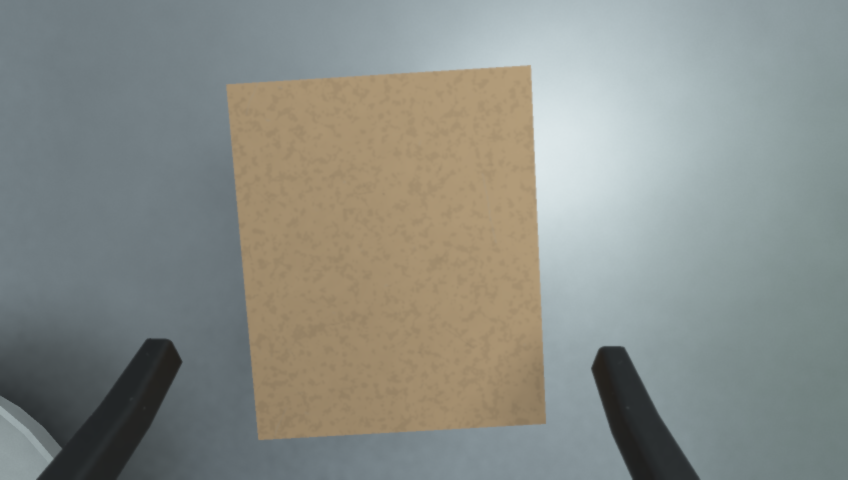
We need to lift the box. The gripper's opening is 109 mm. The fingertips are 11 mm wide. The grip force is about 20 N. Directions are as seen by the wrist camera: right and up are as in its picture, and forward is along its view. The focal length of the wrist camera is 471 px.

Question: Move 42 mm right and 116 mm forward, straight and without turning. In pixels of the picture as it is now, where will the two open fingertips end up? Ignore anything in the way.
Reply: (378, 297) and (593, 300)

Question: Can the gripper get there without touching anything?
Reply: No

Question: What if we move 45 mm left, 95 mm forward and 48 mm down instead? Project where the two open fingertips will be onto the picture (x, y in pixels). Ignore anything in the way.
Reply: (188, 405) and (423, 409)

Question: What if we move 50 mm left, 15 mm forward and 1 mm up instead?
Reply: (33, 334) and (404, 340)
